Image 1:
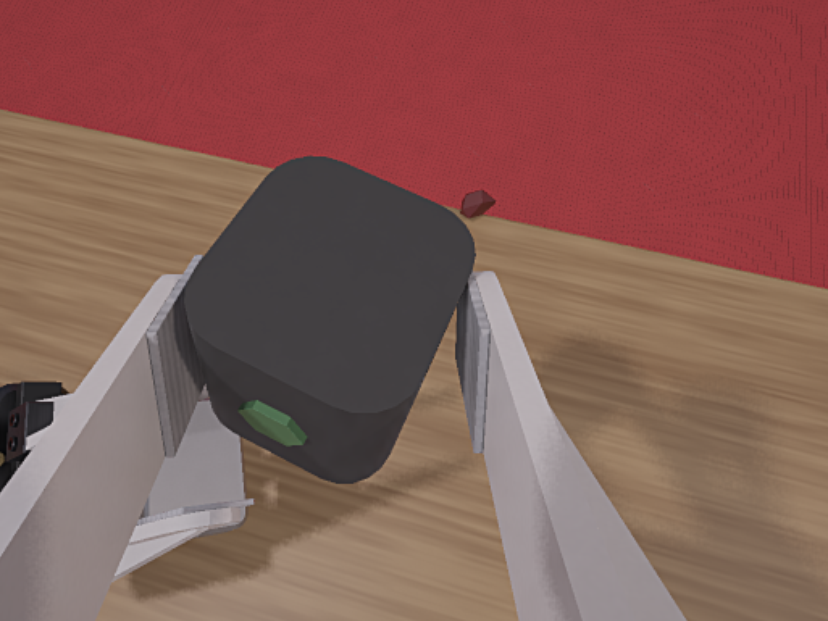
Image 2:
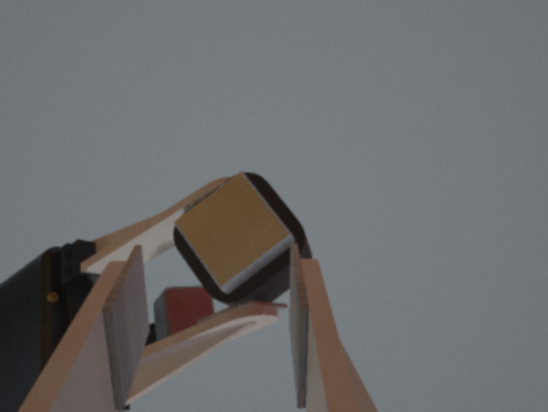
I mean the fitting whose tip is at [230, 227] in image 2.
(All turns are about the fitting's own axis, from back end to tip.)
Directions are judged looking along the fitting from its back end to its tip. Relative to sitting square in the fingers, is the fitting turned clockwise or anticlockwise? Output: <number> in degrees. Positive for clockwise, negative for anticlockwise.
25
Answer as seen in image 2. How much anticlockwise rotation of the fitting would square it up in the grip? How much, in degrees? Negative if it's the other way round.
-25
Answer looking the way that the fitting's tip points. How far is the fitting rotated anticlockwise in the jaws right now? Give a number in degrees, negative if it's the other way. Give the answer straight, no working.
-25
